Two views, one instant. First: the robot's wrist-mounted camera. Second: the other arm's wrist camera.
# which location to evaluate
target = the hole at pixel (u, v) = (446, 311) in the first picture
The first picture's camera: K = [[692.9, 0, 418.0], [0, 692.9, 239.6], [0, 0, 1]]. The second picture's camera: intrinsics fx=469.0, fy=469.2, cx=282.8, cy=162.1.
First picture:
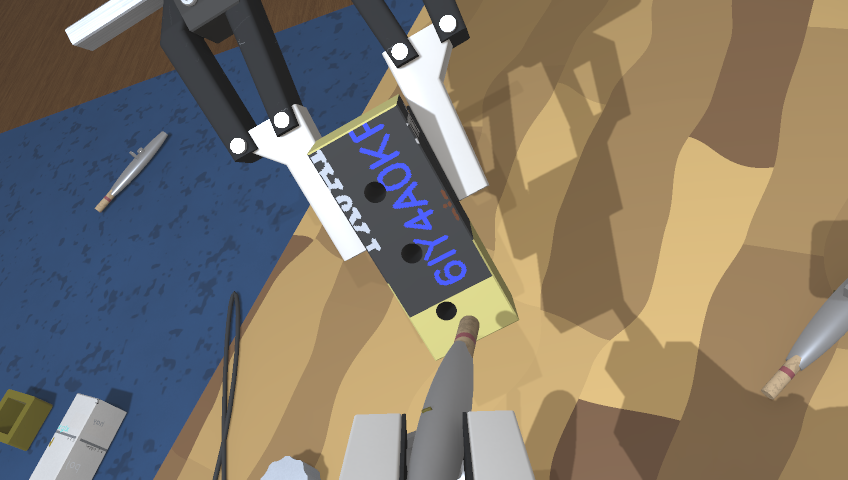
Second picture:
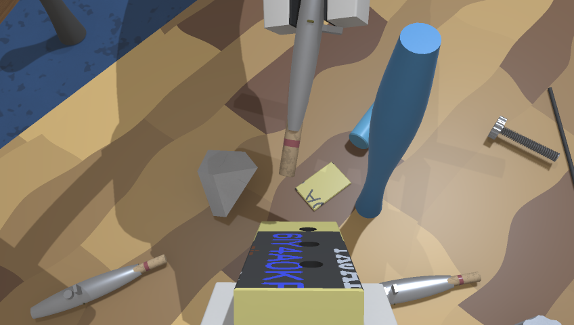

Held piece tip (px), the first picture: [469, 324]
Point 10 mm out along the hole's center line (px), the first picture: [447, 327]
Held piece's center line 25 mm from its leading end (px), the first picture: [457, 374]
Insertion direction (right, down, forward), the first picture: [0.00, -0.33, 0.94]
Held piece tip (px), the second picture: [286, 175]
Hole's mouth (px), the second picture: [307, 229]
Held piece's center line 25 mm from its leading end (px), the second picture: [298, 97]
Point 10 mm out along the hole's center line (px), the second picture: [307, 198]
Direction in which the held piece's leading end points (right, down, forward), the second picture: [-0.15, 0.98, 0.16]
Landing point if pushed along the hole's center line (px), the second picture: [286, 230]
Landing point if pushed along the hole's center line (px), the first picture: [465, 295]
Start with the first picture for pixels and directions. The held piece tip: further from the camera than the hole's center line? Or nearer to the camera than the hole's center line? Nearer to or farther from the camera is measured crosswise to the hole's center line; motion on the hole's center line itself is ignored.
Nearer
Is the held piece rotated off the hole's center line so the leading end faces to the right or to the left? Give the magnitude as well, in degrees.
10° right
